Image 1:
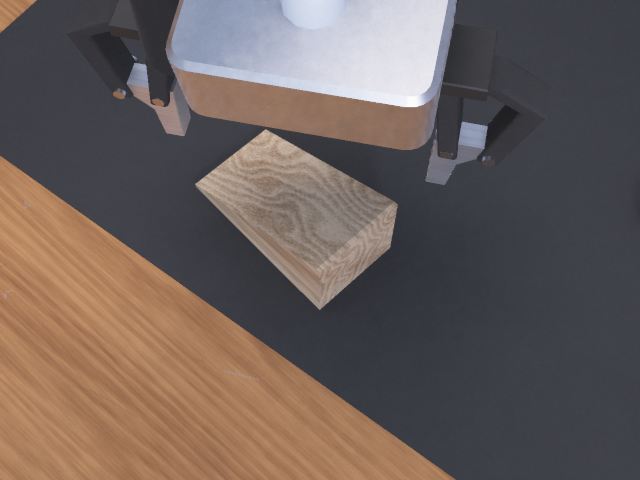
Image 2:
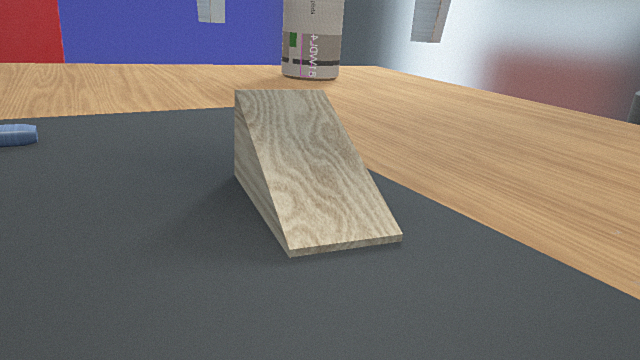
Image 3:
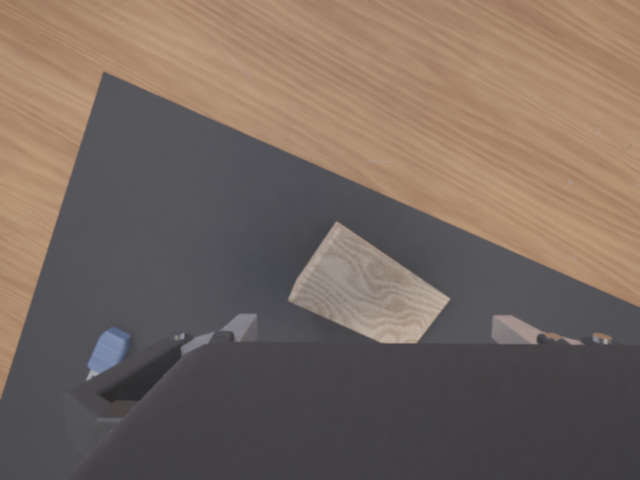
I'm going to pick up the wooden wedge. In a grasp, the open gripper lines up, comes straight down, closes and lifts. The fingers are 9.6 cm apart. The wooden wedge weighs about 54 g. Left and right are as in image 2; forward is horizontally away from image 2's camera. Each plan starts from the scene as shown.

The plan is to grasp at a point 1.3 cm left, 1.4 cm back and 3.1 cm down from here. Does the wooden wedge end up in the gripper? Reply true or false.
false

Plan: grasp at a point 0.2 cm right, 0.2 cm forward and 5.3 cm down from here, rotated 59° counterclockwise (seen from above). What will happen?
It's held firmly, and lifts cleanly.

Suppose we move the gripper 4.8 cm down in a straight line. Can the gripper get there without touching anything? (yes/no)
yes

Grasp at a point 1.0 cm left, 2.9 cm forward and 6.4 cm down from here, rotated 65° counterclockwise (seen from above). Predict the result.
It's held firmly, and lifts cleanly.

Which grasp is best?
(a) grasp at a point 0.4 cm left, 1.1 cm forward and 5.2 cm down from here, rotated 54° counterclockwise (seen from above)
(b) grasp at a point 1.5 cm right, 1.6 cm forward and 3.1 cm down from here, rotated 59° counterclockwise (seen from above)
(a)

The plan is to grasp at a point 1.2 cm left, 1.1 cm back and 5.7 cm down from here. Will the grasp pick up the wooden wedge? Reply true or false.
false

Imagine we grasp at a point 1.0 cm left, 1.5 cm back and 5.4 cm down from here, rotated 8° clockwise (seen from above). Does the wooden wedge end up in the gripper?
No

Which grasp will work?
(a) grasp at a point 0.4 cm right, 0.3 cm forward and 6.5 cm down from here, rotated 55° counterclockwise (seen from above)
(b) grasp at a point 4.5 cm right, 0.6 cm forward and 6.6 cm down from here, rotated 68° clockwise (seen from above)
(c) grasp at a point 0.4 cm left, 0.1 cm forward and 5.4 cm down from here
(a)

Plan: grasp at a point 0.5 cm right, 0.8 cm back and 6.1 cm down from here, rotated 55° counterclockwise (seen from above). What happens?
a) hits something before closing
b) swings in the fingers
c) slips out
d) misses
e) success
e

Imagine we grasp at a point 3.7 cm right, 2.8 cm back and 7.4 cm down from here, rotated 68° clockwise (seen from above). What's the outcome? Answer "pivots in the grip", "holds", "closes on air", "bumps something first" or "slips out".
bumps something first
